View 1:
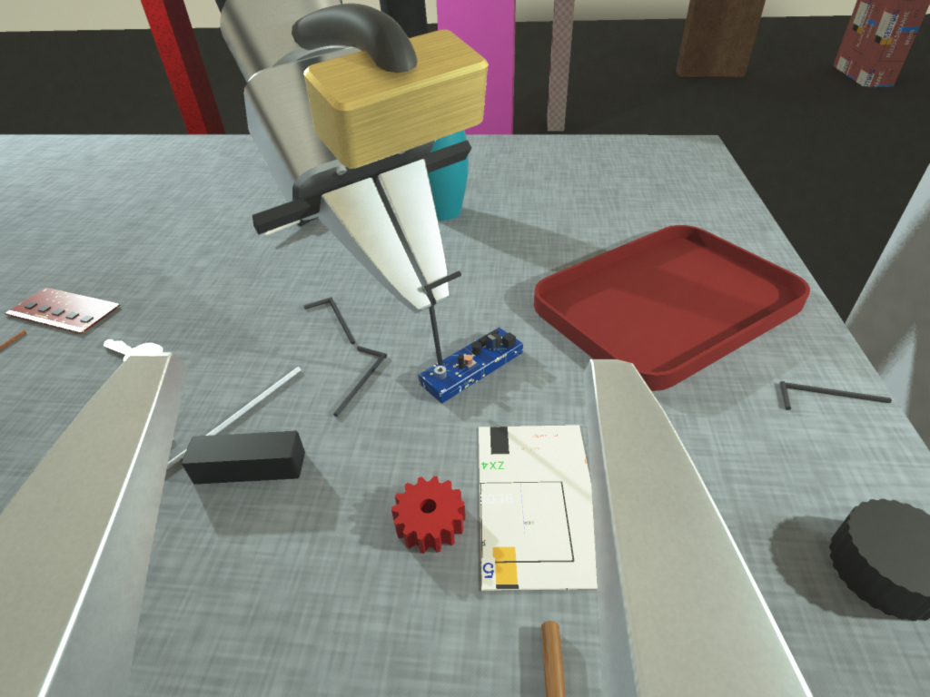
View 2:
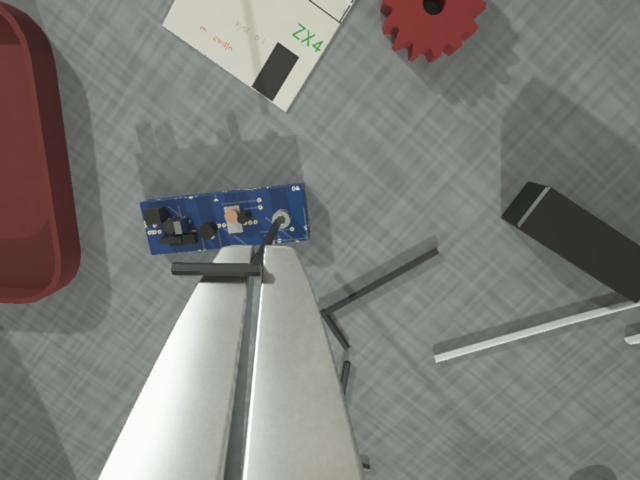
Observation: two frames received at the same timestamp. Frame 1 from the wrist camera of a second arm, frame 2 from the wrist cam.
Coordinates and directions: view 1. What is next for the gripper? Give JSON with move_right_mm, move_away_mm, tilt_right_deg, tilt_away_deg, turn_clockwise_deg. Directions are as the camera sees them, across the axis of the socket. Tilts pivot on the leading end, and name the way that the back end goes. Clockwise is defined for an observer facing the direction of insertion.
{"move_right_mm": -0.5, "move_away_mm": -0.2, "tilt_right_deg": 3, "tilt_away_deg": 2, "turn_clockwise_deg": -7}
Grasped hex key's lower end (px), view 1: (440, 363)
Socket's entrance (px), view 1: (440, 369)
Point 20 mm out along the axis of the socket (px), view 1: (437, 344)
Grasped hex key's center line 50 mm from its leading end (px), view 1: (429, 297)
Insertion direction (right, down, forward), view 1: [0.03, 0.75, 0.65]
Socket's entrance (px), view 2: (280, 220)
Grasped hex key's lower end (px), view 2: (277, 222)
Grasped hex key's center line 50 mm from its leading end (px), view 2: (257, 262)
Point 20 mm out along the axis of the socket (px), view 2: (271, 232)
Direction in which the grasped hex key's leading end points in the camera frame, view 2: [0.00, -0.25, 0.97]
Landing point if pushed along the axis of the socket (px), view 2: (279, 219)
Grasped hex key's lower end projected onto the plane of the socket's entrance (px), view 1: (440, 369)

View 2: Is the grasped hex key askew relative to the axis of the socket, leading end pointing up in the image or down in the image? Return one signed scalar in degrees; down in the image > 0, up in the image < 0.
0
